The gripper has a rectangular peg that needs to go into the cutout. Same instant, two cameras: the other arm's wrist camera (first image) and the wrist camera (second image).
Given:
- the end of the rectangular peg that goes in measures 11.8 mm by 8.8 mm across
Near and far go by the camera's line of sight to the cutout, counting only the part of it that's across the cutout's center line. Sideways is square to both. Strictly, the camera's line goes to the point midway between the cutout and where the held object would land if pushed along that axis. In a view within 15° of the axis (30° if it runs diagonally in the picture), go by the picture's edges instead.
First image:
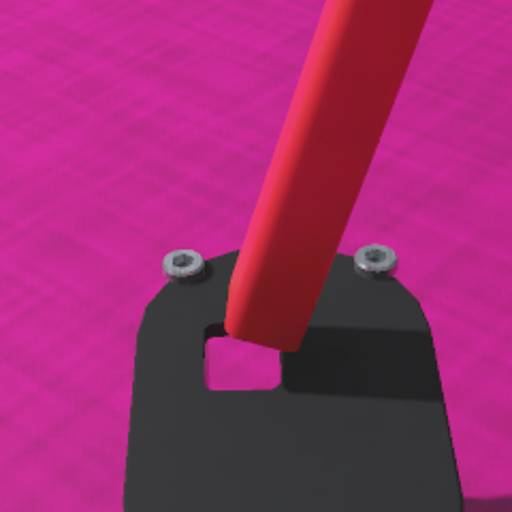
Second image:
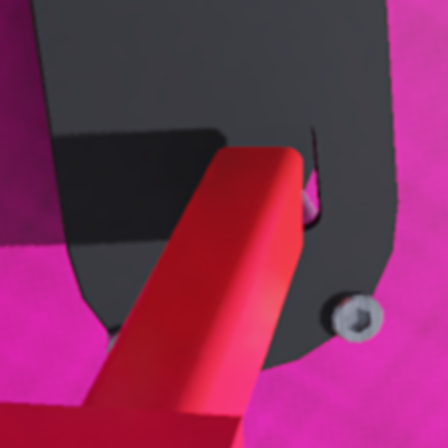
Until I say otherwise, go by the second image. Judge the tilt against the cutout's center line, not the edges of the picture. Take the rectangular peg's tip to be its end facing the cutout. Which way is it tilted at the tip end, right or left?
right
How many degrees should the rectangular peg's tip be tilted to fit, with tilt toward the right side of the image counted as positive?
-16°
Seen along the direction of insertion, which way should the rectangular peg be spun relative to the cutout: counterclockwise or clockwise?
It should be spun counterclockwise.
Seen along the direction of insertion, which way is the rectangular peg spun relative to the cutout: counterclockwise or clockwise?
It's spun clockwise.
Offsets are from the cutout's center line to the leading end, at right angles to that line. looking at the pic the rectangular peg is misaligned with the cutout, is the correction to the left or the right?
to the right
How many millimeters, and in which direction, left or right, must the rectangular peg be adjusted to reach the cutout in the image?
2 mm, right
